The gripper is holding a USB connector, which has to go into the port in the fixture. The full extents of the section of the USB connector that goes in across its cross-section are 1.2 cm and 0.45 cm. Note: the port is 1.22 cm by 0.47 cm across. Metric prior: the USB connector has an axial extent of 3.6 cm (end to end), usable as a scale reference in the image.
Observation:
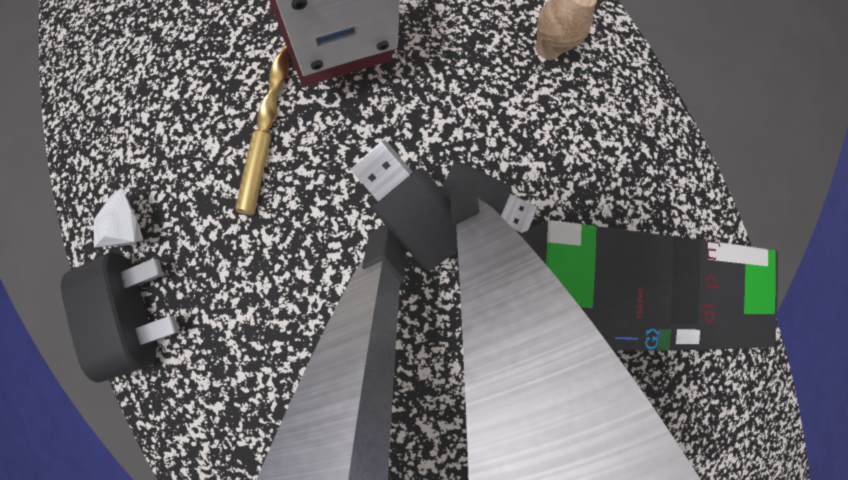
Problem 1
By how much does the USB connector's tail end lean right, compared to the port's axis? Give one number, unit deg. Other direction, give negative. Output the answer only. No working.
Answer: 21.6

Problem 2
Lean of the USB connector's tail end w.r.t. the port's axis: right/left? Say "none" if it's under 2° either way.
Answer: Right

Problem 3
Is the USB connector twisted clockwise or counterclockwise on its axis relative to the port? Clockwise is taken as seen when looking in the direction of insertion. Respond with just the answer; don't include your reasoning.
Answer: Counterclockwise

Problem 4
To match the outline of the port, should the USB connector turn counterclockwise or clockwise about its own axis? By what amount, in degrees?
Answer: Clockwise, 25.4°

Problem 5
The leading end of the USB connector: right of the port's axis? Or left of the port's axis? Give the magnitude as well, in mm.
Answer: Left, 2.1 mm

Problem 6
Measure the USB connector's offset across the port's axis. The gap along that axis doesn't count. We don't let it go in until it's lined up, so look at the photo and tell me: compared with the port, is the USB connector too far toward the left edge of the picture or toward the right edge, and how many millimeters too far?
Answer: Toward the left edge, 2.1 mm

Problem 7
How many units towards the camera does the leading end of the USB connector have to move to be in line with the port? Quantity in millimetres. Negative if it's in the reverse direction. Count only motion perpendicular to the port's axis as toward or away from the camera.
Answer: 2.7

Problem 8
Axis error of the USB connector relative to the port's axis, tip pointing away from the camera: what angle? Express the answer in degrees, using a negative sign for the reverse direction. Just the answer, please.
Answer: -14.4

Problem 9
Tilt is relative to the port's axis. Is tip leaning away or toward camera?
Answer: toward

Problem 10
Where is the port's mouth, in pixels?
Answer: [336, 36]

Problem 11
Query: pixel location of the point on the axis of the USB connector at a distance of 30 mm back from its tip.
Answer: [437, 236]

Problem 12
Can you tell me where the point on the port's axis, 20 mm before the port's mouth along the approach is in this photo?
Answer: [354, 90]

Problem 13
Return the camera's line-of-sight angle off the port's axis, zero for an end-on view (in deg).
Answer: 55.5°

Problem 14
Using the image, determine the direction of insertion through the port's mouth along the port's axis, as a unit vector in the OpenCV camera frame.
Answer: [-0.33, -0.94, 0.10]

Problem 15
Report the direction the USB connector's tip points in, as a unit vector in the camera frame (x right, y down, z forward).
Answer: [-0.64, -0.75, -0.17]

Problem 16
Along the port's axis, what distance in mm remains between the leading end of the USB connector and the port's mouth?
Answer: 38.5 mm

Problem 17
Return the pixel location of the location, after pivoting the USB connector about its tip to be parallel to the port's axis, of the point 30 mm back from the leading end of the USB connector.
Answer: [403, 257]

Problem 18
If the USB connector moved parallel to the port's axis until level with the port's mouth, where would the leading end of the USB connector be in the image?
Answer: [331, 43]
